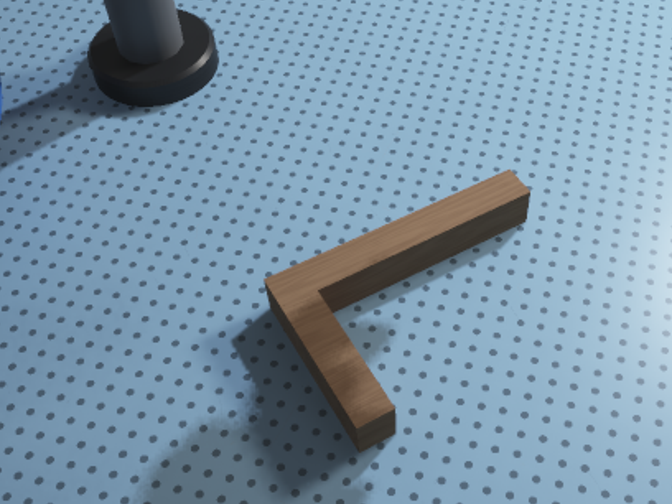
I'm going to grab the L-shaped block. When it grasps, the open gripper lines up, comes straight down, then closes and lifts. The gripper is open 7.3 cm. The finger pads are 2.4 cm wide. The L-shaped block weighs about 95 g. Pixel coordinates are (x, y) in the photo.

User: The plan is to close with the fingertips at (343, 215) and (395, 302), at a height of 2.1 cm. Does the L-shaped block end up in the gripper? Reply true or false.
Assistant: true
